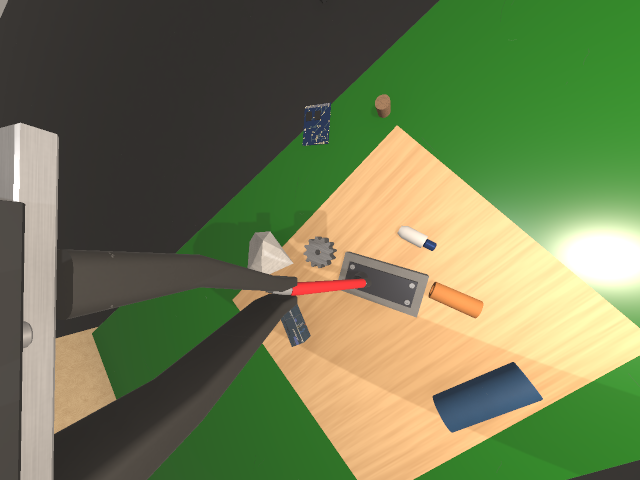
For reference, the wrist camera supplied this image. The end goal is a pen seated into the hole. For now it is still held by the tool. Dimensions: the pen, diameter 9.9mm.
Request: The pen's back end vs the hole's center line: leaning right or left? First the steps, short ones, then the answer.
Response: Leading end at x=368, y=282
50 mm back along its center line: x=344, y=284
If it were straight, that would be at x=359, y=291
The difference has a component of 15.4 px left
At about 1.02 px/mm, that's 15.4 / 1.02 = 15.1 mm
Its back end leans asin(15.1 / 50) = 18° that way, so its leading end points right
So: left

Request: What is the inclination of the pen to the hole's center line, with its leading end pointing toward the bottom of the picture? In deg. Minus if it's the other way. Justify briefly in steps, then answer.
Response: Leading end at x=368, y=282
50 mm back along its center line: x=344, y=284
If it were straight, that would be at x=359, y=291
The difference has a component of 5.0 px toward the top of the picture
At about 1.04 px/mm, that's 5.0 / 1.04 = 4.8 mm
Its back end leans asin(4.8 / 50) = 6° that way, so its leading end points toward the bottom of the picture
So: 6
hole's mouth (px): x=357, y=281
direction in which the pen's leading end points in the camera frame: [0.62, 0.10, 0.78]

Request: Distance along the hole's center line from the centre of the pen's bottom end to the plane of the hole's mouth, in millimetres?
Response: Unclear when looking along the axis: probably 0 to 28 mm. A look from the side would help.
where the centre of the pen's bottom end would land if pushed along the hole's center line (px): x=368, y=282
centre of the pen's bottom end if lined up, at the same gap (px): x=356, y=281
